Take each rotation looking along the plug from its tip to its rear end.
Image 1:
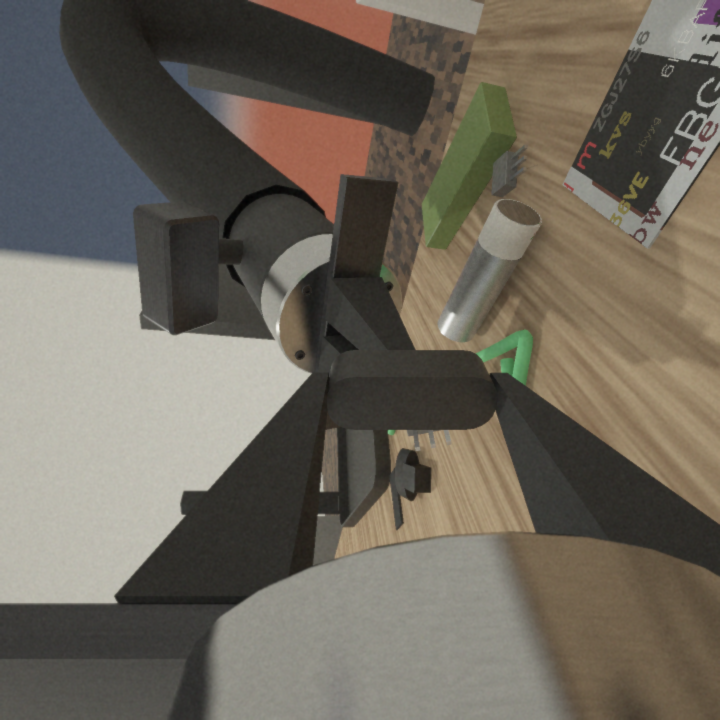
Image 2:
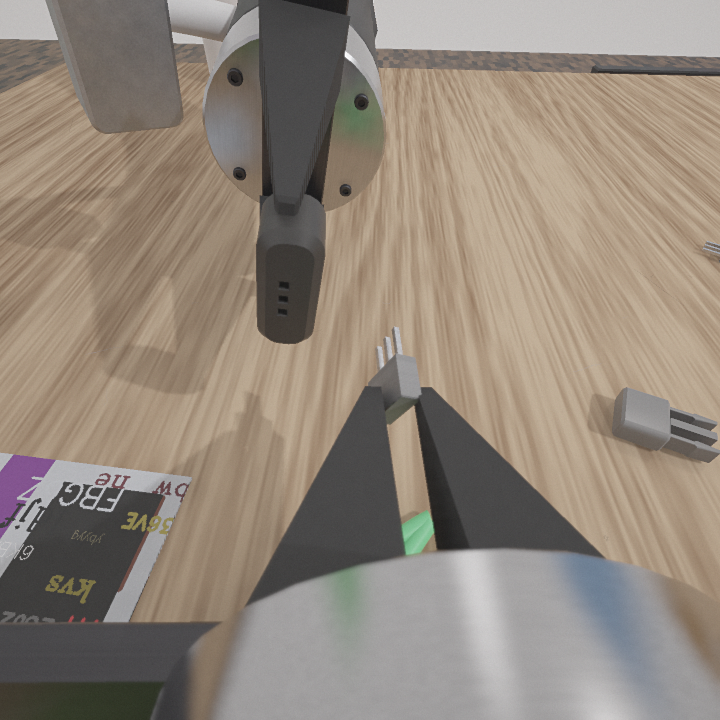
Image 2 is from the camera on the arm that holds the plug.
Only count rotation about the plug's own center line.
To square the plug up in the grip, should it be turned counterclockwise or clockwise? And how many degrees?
Clockwise, 24.5 degrees
